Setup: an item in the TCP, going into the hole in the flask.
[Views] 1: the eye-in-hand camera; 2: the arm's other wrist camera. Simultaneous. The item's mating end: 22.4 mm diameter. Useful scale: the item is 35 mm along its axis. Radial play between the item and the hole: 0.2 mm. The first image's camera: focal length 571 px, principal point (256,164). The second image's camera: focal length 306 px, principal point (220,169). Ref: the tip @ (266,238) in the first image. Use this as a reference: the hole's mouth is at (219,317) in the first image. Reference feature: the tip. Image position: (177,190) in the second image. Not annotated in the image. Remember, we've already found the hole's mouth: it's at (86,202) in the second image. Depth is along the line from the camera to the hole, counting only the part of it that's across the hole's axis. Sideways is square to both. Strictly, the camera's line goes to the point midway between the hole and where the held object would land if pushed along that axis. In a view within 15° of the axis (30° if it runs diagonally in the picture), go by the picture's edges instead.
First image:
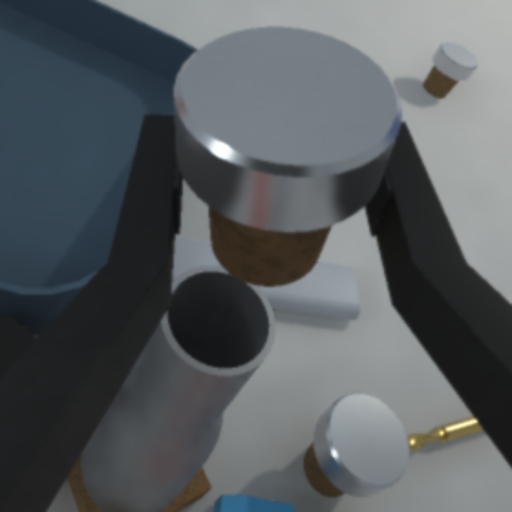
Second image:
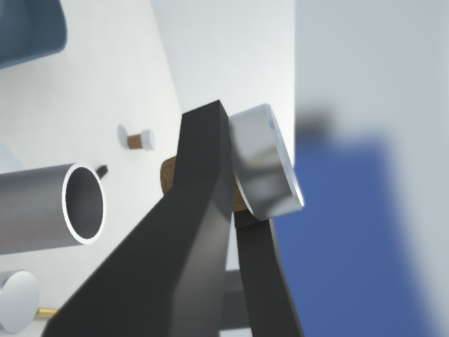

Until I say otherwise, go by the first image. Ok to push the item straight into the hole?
No. Swing the item's back end 13 deg right and 7 deg away from the camera, pivoting on its tip. Then push it straight in.
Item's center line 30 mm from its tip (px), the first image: (285,113)
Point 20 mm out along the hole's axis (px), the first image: (249,266)
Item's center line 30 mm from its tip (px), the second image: (270,160)
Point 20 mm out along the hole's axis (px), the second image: (148,194)
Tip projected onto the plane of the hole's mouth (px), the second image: (86,202)
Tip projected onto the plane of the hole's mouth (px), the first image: (219,317)
